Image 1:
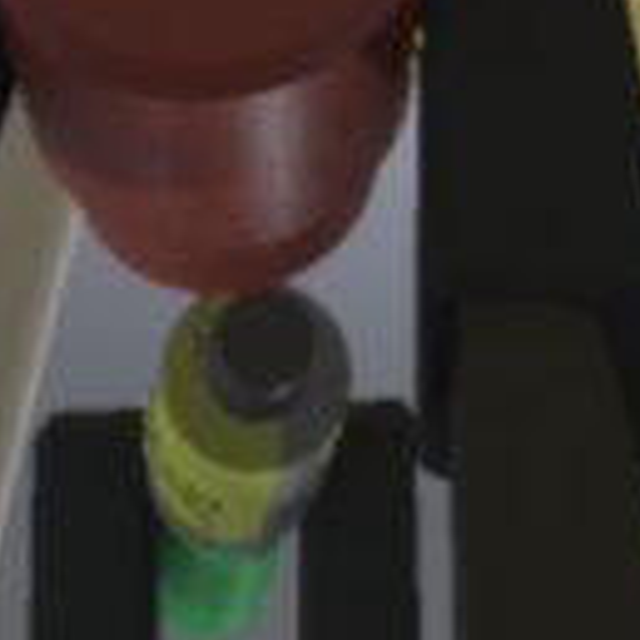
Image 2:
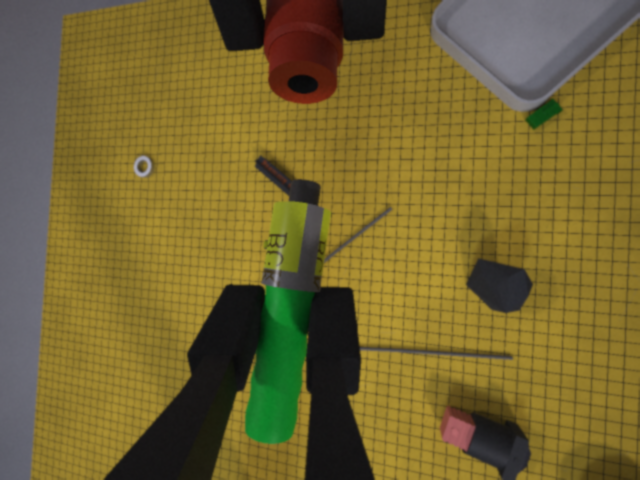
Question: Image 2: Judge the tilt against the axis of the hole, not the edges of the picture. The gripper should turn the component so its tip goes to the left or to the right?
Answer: So the tip goes to the left.
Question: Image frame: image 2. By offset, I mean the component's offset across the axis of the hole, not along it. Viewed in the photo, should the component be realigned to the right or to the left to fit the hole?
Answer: Left
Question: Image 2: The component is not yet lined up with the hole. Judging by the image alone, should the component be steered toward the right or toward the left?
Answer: Toward the left
